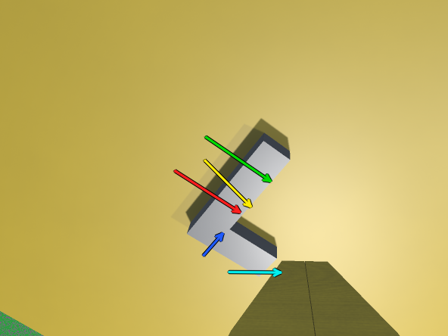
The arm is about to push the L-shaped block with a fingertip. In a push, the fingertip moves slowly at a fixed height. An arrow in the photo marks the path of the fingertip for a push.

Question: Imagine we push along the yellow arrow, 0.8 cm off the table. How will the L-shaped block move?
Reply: It slides, and turns clockwise by about 25° (seen from above).
